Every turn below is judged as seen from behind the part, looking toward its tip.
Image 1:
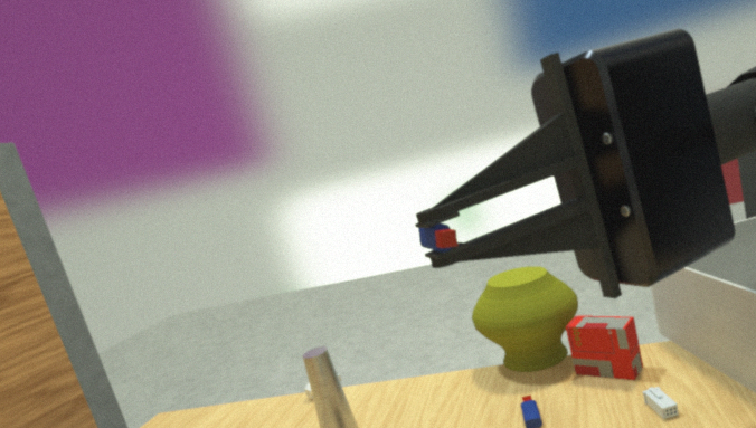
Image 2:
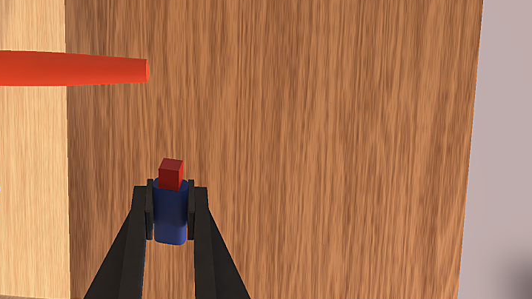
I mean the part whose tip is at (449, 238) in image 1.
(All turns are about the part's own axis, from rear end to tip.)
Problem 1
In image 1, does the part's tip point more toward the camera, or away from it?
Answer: toward
